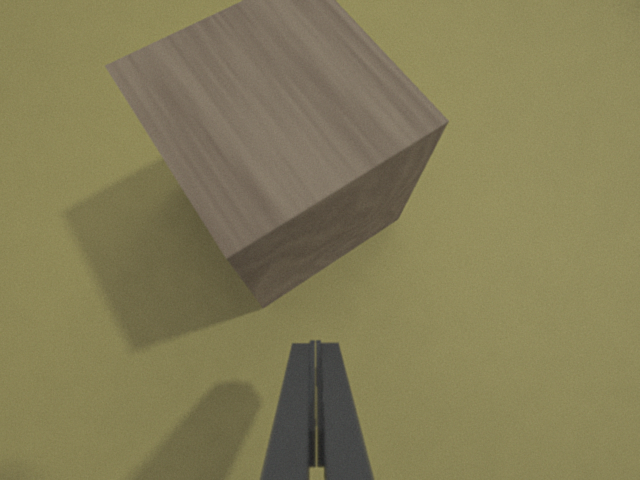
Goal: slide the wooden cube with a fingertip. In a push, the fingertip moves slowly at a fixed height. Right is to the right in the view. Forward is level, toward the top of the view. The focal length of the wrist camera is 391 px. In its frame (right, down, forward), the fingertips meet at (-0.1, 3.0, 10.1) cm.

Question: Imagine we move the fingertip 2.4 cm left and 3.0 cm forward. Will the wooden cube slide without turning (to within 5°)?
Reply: No.
